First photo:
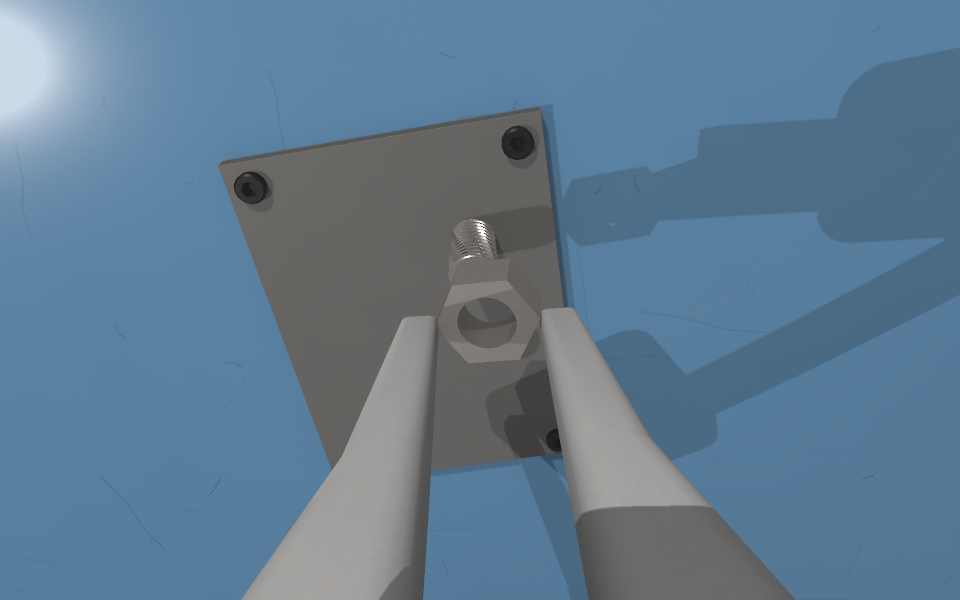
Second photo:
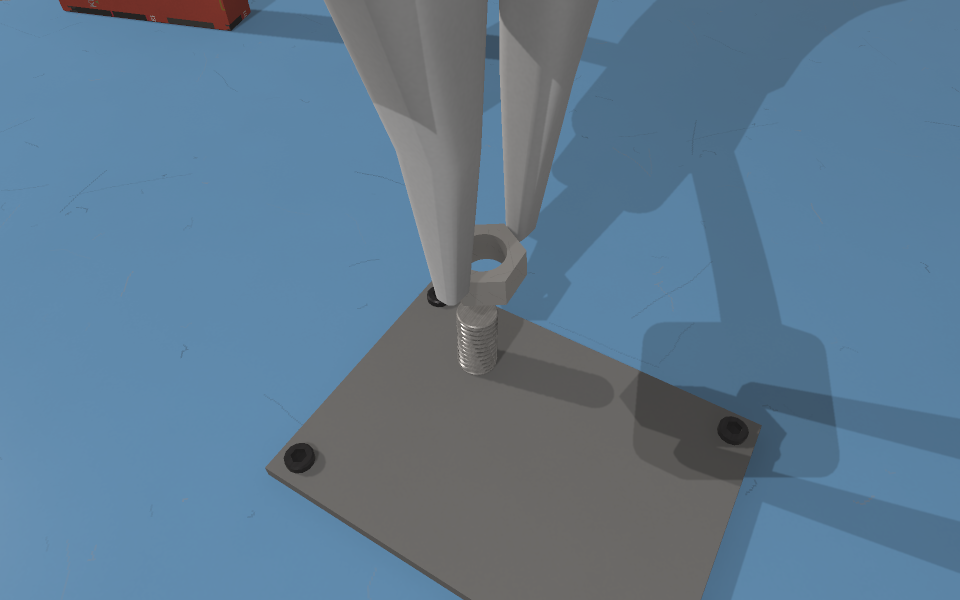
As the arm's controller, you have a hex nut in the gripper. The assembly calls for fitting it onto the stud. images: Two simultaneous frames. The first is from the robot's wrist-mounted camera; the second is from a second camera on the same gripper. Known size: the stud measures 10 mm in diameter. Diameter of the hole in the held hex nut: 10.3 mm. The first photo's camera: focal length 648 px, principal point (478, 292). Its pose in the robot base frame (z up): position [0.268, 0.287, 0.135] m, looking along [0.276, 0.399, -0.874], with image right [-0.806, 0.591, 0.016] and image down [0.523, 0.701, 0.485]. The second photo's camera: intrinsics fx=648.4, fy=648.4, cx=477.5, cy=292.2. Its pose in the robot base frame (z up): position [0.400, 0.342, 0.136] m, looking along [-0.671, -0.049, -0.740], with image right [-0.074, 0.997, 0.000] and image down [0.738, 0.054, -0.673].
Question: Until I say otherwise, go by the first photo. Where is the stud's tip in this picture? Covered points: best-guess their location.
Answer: (473, 277)
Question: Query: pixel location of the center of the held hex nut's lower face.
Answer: (491, 298)
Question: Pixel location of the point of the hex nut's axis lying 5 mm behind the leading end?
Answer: (488, 312)
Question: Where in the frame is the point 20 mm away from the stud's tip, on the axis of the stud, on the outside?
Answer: (474, 332)
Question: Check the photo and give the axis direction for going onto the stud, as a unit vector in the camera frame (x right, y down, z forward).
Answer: [-0.02, -0.49, 0.87]
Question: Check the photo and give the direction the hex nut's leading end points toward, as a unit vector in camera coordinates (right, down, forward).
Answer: [0.11, -0.49, 0.86]
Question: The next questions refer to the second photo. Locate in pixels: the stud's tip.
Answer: (477, 311)
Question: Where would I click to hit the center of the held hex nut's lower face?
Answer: (485, 276)
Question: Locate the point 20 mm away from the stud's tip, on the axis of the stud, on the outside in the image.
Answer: (477, 248)
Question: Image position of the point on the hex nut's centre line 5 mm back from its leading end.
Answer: (484, 262)
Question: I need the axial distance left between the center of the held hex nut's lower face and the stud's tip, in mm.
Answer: 8.9 mm
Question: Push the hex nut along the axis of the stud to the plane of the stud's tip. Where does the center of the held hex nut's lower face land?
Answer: (485, 303)
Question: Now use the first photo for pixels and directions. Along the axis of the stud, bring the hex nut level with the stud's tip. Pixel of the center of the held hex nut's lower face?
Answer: (489, 276)
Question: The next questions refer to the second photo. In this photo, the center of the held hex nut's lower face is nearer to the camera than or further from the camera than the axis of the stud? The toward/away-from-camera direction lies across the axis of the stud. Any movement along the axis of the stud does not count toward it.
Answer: further
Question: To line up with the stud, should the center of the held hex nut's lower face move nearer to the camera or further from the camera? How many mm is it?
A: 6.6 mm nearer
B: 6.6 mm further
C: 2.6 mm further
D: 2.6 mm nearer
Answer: D
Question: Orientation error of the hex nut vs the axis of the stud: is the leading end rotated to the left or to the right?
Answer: right
